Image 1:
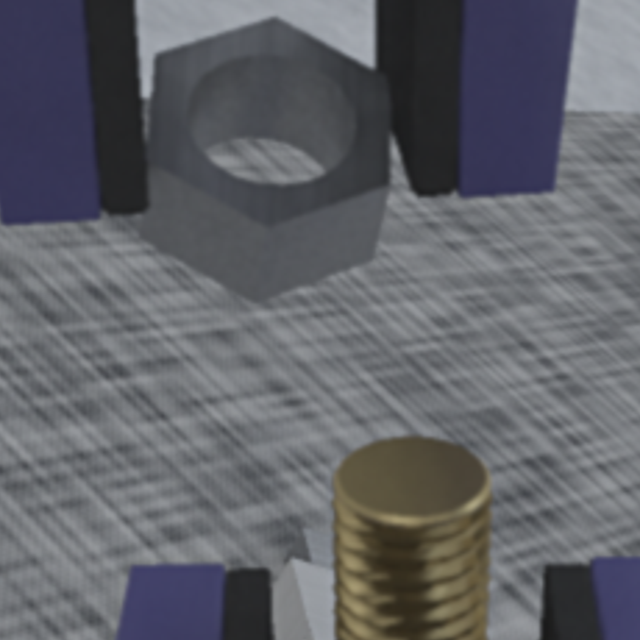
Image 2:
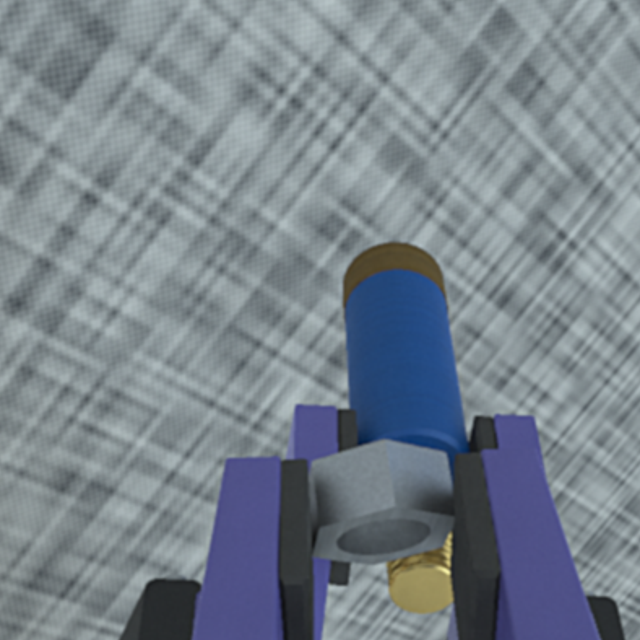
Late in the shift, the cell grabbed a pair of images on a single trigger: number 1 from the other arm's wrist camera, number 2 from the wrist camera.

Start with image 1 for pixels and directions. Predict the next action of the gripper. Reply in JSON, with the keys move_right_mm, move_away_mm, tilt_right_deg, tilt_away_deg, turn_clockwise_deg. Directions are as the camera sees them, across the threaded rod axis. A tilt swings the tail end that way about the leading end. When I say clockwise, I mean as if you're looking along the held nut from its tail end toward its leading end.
{"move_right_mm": 7.7, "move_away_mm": -20.9, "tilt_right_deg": -8, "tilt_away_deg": 24, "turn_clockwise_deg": 0}
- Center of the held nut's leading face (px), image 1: (258, 200)
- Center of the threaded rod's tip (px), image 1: (412, 475)
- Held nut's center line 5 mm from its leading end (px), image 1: (267, 140)
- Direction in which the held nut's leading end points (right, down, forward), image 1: [-0.14, 0.52, 0.84]
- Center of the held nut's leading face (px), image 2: (373, 471)
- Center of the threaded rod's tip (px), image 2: (424, 591)
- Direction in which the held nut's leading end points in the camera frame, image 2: [-0.13, -0.89, 0.44]
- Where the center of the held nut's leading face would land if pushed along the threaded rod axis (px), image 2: (371, 440)
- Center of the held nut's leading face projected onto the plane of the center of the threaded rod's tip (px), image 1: (261, 274)
